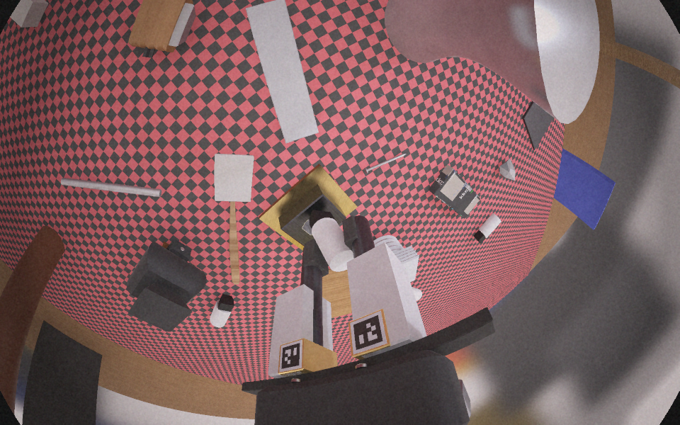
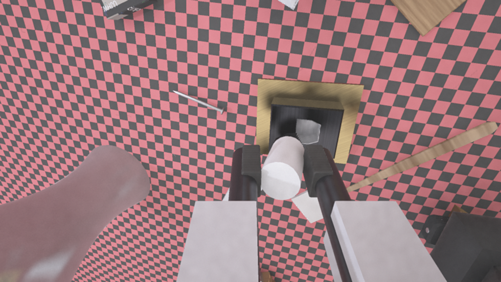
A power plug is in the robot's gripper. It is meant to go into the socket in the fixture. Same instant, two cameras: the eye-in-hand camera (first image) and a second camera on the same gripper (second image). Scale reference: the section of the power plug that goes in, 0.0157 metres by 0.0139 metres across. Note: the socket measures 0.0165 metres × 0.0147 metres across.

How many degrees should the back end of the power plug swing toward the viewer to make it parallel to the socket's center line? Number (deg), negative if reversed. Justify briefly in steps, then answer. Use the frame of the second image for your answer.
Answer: Leading end at (290, 144)
30 mm back along its center line: (284, 164)
If it were straight, that would be at (287, 168)
The difference has a component of 3.8 px toward the viewer
At about 1.58 px/mm, that's 3.8 / 1.58 = 2.4 mm
Its back end leans asin(2.4 / 30) = 5° that way, so its leading end points away from the viewer
Final answer: -5
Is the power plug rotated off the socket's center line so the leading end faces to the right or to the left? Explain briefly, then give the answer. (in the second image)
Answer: Leading end at (290, 144)
30 mm back along its center line: (284, 164)
If it were straight, that would be at (287, 168)
The difference has a component of 3.2 px to the left
At about 1.86 px/mm, that's 3.2 / 1.86 = 1.7 mm
Its back end leans asin(1.7 / 30) = 3° that way, so its leading end points to the right
Final answer: right
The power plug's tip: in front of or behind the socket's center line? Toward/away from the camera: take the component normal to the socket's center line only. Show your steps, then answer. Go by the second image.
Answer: The second image: leading end at (290, 144), socket at (307, 132)
The first image: leading end at (318, 218), socket at (313, 226)
Let g be the gap along the axis, d the offset away from the second image's camera, and s the offset to the right in the second image
s ≈ -10.1 mm
In the second image it looks 7.6 mm out along the axis: 0.4 g + 0.92 d + 0.07 s = 7.6
In the first image it looks -4.6 mm out along the axis: 0.64 g - 0.69 d + 0.33 s = -4.6
Solving: g = 5.3 mm, d = 6.7 mm
Final answer: behind
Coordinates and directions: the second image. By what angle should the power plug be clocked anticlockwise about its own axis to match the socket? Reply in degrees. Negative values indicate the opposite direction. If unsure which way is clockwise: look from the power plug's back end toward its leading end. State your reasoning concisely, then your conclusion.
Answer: Across its leading end, its midline runs from (281, 148) to (300, 140)
Matched to the socket, that would run from (280, 142) to (301, 145)
So it's rolled about 32° anticlockwise
Final answer: -32
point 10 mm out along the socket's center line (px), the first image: (316, 233)
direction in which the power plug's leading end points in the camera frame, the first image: [-0.41, -0.56, 0.72]
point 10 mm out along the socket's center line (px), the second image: (307, 138)
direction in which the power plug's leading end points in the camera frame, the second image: [0.26, -0.35, 0.90]
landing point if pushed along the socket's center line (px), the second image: (291, 140)
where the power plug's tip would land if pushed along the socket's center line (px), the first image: (316, 214)
